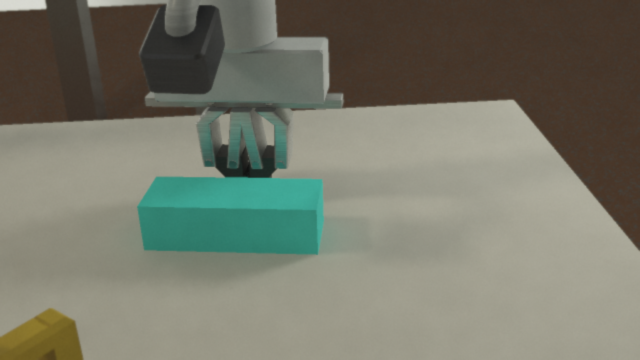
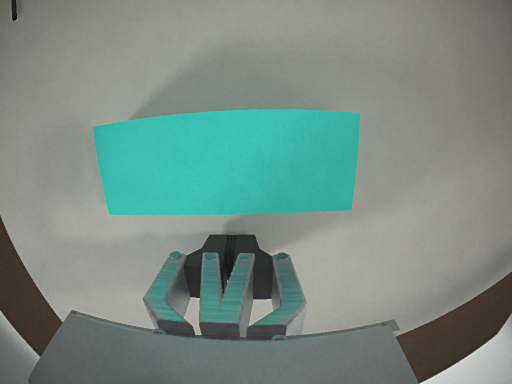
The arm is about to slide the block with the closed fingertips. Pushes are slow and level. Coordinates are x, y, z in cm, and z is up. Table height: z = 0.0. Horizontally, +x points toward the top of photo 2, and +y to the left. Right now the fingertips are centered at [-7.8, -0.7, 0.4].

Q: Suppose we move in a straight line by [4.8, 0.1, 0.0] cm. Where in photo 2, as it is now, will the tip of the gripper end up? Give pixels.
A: [226, 157]

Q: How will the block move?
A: It slides along with almost no turn.

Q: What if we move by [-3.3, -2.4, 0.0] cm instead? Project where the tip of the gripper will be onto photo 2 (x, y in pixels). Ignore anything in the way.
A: [276, 294]

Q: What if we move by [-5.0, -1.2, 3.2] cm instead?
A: [256, 355]

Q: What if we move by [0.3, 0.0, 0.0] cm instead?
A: [232, 245]

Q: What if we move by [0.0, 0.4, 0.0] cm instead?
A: [225, 249]

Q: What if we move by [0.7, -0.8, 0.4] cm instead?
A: [247, 243]
